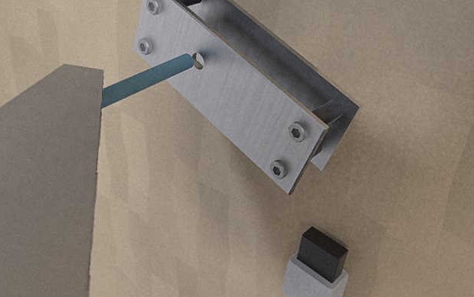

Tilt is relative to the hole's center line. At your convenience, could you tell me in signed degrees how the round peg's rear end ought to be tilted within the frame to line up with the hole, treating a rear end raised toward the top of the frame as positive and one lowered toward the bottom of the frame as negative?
+3°
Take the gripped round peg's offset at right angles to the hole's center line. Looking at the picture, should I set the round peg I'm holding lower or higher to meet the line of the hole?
lower
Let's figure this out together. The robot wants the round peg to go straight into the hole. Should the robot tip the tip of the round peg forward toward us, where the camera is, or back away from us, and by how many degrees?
Forward toward us, 5 degrees.
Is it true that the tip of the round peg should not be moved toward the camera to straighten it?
No
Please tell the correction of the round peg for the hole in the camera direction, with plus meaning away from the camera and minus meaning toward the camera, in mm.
-1.1 mm
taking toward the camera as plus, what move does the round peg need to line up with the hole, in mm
+1.1 mm
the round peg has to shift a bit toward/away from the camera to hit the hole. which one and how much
toward, 1.1 mm
